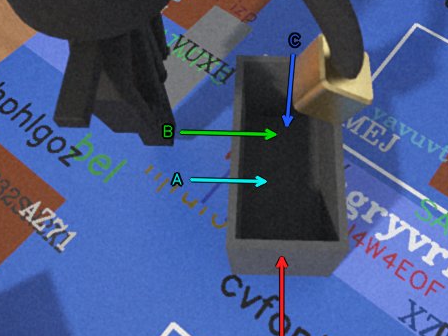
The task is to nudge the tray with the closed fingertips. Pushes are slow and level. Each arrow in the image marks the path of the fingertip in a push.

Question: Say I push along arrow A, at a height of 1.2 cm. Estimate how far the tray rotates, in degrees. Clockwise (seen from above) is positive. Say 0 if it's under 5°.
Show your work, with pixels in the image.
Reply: The push goes from (191, 179) to (264, 181).
In the image, it goes mostly right.
The center of mass is at (283, 171). Projected to the push's height, it's at (282, 179).
The push's line passes through the center of mass.
Pushing right, through the center of mass, slides it with almost no turn.
Answer: 0
